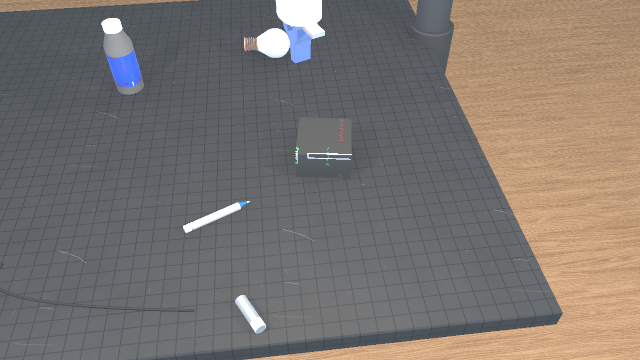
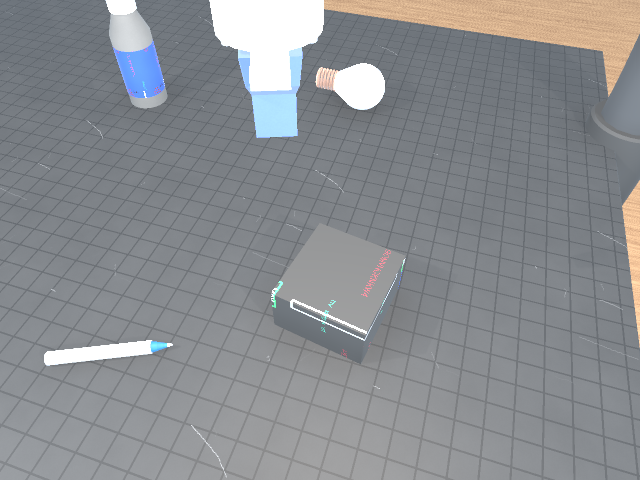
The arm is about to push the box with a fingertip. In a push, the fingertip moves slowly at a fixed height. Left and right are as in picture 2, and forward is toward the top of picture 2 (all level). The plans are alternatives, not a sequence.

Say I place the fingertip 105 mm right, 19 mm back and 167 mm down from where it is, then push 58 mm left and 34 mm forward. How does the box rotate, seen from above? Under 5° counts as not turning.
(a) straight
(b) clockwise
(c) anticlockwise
a

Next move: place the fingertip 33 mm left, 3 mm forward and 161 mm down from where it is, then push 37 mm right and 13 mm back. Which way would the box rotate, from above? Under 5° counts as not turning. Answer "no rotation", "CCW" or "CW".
CCW

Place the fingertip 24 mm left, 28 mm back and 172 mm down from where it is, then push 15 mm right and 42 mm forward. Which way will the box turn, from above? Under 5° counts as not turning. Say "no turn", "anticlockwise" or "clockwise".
clockwise
